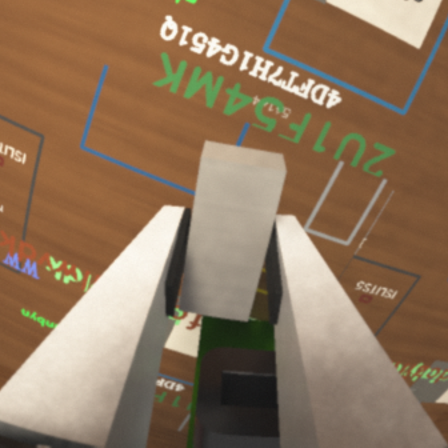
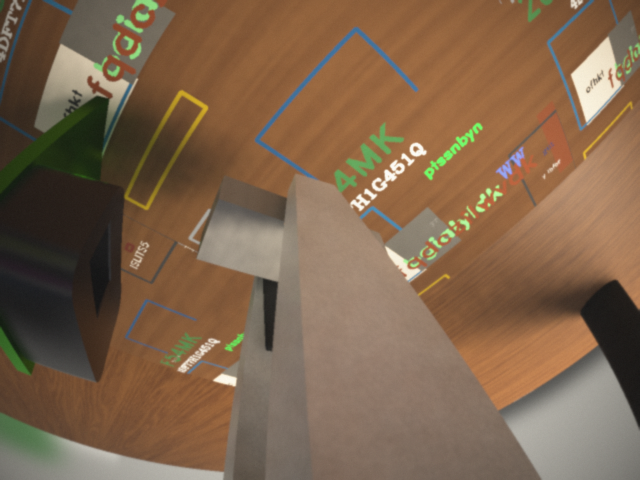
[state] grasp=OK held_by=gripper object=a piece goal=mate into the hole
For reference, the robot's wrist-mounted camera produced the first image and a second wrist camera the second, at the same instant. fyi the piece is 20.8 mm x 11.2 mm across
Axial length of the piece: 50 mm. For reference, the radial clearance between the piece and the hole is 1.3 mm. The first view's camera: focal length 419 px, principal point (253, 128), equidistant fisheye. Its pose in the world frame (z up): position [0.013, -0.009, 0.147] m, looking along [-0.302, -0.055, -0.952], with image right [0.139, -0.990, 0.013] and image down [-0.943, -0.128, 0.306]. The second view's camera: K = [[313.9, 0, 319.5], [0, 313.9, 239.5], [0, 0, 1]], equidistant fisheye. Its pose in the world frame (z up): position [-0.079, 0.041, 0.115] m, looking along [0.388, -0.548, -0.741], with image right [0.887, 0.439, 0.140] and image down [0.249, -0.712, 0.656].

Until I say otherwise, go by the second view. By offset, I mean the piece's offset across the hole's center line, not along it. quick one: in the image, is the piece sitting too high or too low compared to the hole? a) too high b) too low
a
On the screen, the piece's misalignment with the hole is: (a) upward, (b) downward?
(a) upward
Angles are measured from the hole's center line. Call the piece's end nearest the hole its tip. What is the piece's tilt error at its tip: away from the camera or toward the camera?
The tip is off by 2.1° toward the camera.
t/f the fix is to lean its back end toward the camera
true
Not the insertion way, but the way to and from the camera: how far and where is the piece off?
3 mm too close to the camera
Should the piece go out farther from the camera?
Yes
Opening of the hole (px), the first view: (258, 390)
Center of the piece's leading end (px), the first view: (214, 304)
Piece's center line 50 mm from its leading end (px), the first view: (243, 156)
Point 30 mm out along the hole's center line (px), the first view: (274, 328)
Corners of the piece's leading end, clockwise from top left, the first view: (183, 287), (247, 297), (247, 321), (178, 310)
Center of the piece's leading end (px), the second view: (209, 217)
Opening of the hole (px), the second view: (101, 272)
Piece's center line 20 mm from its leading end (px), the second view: (278, 239)
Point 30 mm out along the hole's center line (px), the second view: (206, 299)
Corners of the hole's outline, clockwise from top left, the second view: (110, 222), (110, 280), (97, 317), (90, 261)
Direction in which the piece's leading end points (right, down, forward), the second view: [-0.86, -0.29, -0.41]
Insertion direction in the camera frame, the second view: [-0.89, -0.25, -0.39]
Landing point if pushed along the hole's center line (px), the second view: (119, 192)
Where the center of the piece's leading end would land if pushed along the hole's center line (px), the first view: (208, 356)
